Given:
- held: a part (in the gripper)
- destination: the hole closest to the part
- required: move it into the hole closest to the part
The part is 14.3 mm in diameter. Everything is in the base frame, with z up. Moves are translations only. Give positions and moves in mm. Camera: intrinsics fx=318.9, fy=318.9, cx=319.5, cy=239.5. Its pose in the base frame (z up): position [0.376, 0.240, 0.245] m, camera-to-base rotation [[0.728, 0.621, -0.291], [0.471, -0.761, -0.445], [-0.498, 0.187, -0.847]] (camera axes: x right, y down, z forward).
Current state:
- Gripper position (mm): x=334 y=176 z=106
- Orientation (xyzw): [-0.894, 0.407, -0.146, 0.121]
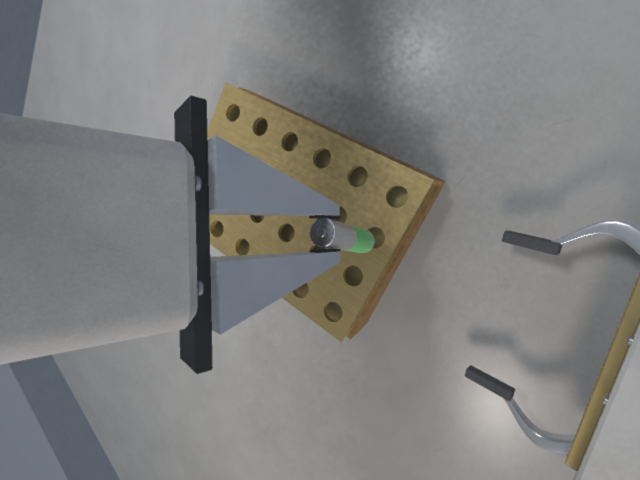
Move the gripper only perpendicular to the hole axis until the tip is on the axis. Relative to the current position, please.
x=-2 y=1 z=0

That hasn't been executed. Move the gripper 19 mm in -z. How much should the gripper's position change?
x=0 y=0 z=-19
